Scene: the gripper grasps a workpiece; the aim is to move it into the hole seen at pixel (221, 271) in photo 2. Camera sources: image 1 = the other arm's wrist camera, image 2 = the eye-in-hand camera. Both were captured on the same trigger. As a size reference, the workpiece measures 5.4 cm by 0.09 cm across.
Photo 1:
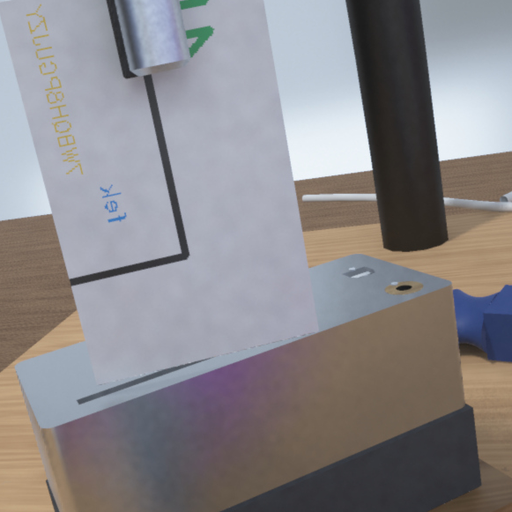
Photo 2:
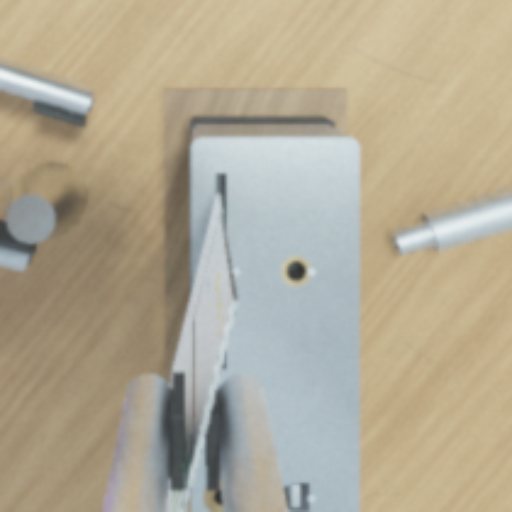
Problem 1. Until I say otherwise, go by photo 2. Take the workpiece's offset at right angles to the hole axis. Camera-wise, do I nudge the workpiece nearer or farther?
nearer
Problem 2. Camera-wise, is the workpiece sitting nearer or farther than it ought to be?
farther
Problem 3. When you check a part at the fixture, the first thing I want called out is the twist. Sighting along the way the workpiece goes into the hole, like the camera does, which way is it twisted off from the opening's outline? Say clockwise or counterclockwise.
clockwise
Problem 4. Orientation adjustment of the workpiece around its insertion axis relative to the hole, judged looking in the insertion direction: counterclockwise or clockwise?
counterclockwise
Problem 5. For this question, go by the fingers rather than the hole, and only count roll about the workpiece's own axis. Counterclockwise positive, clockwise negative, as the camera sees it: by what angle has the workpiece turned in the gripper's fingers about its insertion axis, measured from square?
-14°
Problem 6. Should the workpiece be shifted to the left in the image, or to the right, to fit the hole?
It should be shifted to the right.
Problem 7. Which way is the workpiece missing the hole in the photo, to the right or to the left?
It's missing it to the left.
